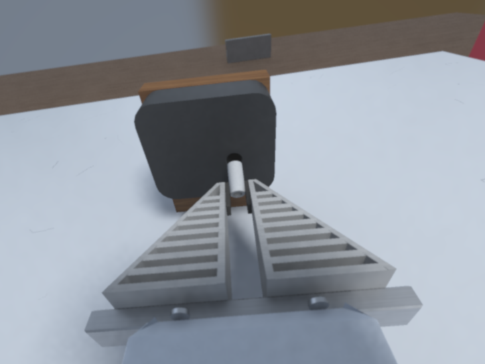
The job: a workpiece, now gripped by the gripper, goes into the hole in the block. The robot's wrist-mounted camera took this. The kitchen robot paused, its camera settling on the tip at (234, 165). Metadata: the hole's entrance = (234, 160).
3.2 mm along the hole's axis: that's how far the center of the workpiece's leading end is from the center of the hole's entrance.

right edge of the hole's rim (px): (241, 159)
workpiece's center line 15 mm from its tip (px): (237, 193)
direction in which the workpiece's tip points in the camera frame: [-0.08, -0.89, 0.46]
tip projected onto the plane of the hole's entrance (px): (234, 161)

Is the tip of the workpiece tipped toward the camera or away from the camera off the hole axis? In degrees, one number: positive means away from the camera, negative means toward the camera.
-23

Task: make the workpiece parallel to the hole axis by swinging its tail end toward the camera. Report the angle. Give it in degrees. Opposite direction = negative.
23
